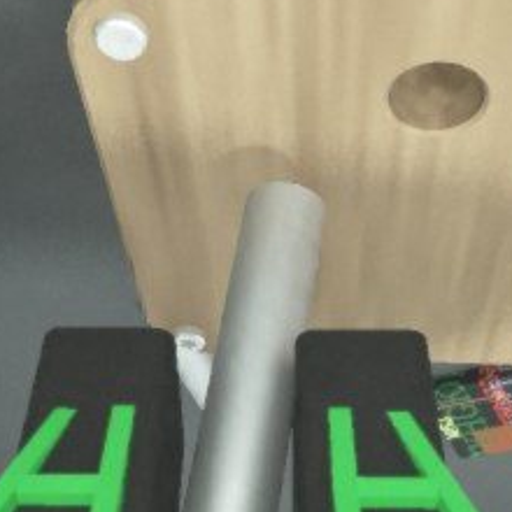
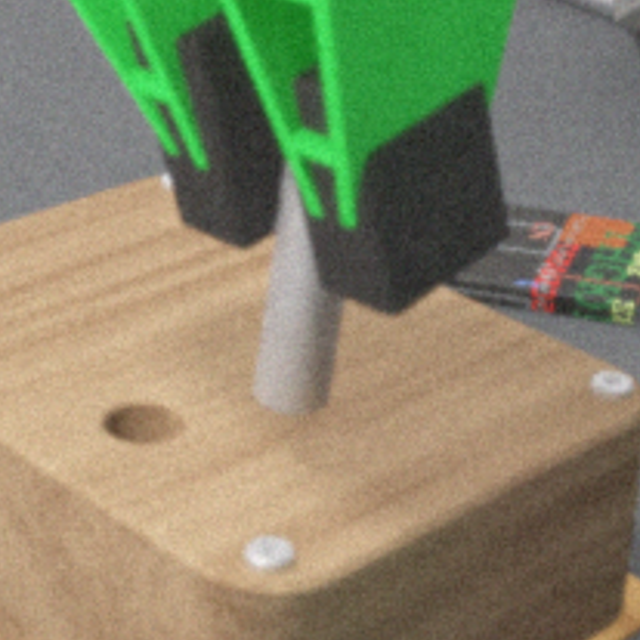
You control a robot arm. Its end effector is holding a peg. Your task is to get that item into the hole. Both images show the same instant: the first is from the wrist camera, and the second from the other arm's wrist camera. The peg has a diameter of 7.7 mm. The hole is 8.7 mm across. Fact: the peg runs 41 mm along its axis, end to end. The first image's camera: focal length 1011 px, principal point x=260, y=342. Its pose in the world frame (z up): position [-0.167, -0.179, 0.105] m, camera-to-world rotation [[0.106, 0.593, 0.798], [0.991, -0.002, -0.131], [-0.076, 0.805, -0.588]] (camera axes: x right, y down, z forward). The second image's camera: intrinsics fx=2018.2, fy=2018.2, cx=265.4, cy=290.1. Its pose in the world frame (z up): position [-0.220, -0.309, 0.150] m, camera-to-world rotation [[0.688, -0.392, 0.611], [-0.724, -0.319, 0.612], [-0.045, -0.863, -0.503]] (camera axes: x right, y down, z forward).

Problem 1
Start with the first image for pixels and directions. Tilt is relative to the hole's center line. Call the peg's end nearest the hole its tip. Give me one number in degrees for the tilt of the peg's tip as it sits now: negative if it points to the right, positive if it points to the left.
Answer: -5.3°
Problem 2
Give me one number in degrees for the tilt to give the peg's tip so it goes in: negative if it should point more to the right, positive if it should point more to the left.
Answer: +5.3°
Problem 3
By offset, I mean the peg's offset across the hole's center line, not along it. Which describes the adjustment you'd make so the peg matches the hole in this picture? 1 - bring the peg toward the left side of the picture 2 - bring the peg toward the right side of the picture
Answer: 2
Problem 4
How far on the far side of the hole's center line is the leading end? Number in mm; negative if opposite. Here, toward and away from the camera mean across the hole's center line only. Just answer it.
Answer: +7.8
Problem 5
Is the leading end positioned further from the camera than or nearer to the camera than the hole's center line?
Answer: further
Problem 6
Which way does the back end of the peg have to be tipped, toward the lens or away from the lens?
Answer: Toward the lens
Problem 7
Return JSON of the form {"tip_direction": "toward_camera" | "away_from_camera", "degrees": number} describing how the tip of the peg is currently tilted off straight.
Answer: {"tip_direction": "toward_camera", "degrees": 2.3}
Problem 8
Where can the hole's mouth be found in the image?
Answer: x=436, y=101
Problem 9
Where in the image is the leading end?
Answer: x=286, y=203
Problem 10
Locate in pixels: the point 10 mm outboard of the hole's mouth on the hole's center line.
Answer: x=437, y=188
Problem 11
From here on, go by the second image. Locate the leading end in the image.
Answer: x=291, y=397
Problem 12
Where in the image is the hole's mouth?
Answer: x=145, y=421
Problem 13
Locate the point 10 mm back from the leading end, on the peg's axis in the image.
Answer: x=304, y=311
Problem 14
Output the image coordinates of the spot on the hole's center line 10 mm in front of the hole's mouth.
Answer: x=145, y=336
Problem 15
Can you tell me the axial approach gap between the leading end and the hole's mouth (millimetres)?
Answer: 5.8
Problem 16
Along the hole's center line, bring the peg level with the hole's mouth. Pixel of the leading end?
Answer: x=288, y=446
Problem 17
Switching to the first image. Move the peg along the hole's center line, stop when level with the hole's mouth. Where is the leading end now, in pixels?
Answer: x=289, y=156
